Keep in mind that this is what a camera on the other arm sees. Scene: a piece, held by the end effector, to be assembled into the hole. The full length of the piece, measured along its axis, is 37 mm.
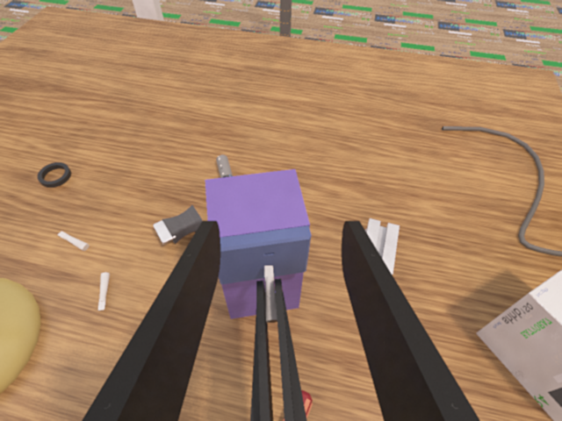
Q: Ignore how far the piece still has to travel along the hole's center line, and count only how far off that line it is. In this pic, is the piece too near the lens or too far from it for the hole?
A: Too far

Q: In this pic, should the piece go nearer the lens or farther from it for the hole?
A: Nearer

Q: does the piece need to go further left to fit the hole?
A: no

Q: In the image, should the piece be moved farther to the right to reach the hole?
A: Yes

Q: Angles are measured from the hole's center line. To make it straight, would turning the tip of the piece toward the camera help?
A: No

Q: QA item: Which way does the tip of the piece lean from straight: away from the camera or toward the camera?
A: The tip leans 4° toward the camera.

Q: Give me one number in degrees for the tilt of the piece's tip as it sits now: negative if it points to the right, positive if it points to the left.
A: -5°

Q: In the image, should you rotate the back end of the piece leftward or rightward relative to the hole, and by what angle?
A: Rightward, 5°

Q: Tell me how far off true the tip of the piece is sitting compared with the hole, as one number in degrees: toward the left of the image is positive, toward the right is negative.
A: -5°
